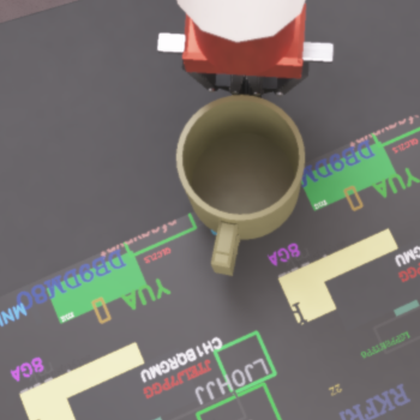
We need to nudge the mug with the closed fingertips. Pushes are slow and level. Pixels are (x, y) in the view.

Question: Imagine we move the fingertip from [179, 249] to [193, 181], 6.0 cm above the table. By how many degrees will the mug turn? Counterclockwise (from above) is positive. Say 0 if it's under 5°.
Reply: -23
